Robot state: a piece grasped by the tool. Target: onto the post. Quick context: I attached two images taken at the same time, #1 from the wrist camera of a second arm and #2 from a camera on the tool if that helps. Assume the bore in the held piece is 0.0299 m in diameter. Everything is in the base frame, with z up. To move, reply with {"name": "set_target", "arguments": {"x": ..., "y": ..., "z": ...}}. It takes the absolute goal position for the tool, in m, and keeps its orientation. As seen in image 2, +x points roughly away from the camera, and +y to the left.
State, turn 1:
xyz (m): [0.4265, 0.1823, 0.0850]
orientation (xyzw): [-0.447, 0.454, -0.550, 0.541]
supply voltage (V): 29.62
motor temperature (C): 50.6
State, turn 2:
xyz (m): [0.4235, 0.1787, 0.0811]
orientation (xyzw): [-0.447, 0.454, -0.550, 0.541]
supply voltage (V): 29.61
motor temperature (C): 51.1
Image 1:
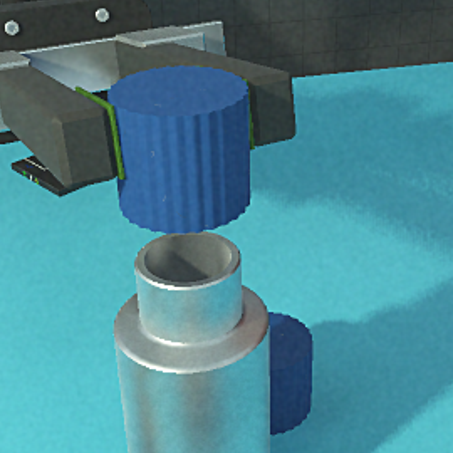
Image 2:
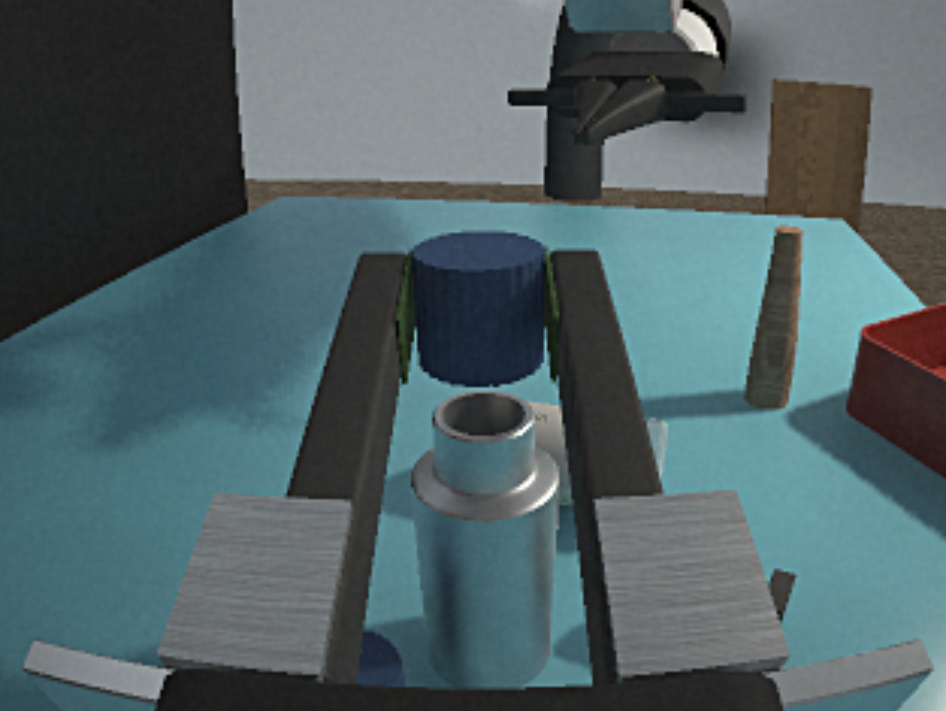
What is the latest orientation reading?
[-0.447, 0.454, -0.550, 0.541]
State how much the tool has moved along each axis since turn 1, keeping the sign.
[-0.0030, -0.0036, -0.0039]
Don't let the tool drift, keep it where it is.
{"name": "set_target", "arguments": {"x": 0.4235, "y": 0.1787, "z": 0.0811}}
